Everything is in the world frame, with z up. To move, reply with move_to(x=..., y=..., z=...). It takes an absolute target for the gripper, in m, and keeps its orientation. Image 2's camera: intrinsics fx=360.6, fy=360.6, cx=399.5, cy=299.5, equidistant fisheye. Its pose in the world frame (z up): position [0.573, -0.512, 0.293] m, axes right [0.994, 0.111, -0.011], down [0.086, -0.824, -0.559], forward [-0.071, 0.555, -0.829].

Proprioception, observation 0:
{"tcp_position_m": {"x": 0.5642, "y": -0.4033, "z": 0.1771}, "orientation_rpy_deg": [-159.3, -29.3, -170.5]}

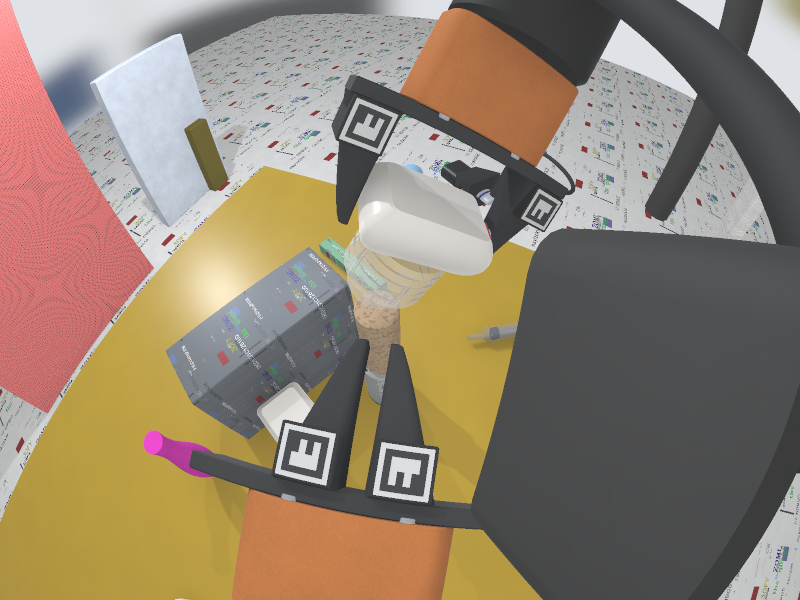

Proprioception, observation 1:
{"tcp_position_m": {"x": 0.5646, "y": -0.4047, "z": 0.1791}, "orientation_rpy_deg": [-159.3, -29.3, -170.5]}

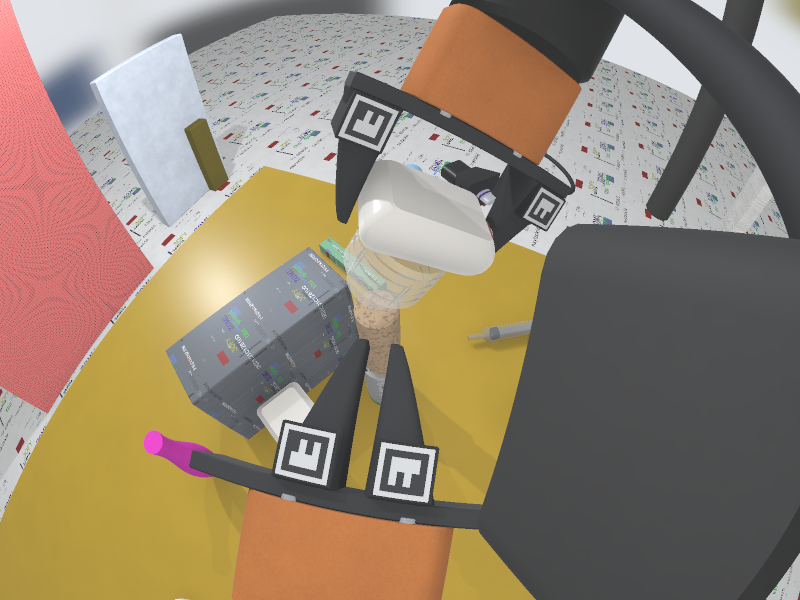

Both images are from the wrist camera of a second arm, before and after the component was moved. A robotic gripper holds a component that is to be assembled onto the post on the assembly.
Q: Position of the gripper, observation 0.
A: {"x": 0.5642, "y": -0.4033, "z": 0.1771}

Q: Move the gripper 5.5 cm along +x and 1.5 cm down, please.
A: move_to(x=0.6196, y=-0.4047, z=0.1641)
